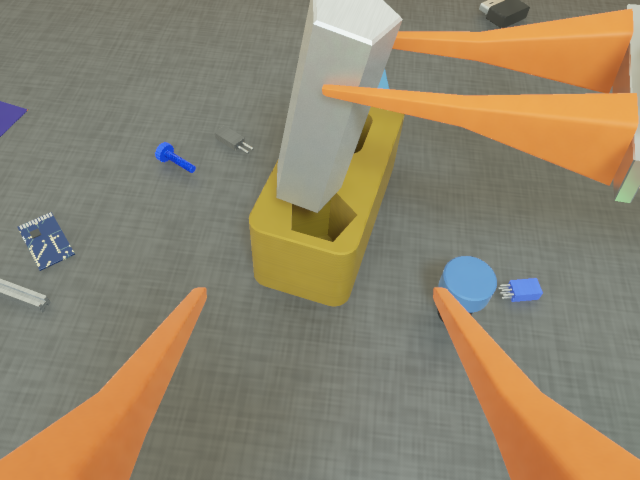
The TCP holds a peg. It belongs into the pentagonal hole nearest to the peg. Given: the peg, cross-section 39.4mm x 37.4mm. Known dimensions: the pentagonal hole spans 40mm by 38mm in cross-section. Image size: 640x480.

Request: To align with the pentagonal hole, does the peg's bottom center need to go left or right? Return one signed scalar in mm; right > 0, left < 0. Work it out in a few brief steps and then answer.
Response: Bottom at (305, 185), pentagonal hole at (321, 213)
Gap along the axis ≈ 10.0 mm
Pushed straight in, it lands at (305, 196)
Its miss has a component of 17.0 px left
Scale that way ≈ 1.72 px/mm
Offset = 17.0 / 1.72 = 9.9 mm
So: 9.9

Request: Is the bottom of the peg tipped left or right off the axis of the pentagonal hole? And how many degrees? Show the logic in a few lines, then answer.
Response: Bottom at (305, 185)
50 mm back along its center line: (322, 123)
If it were straight, that would be at (308, 118)
The difference has a component of 14.8 px right
At about 1.99 px/mm, that's 14.8 / 1.99 = 7.4 mm
Its top leans asin(7.4 / 50) = 9° that way, so its bottom points left
So: 9° left

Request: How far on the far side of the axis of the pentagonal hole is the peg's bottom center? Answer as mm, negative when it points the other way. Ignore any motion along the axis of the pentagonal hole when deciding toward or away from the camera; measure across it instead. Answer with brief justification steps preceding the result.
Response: Bottom at (305, 185), pentagonal hole at (321, 213)
Gap along the axis ≈ 10.0 mm
Pushed straight in, it lands at (305, 196)
Its miss has a component of 16.5 px farther from the camera
Scale that way ≈ 1.32 px/mm
Offset = 16.5 / 1.32 = 12.5 mm
So: 12.5

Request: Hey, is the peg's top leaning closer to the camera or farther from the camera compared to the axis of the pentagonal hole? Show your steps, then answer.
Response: If it were straight, the peg would be seen about 42° from end-on
It's seen about 39° from end-on
Its top leans 42 - 39 = 3° closer to the camera, so its bottom points farther from the camera
So: closer

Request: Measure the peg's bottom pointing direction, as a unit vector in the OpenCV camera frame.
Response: [-0.19, 0.53, 0.83]

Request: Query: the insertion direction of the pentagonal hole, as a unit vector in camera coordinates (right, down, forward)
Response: [-0.05, 0.59, 0.80]

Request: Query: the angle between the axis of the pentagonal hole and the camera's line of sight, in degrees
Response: 39
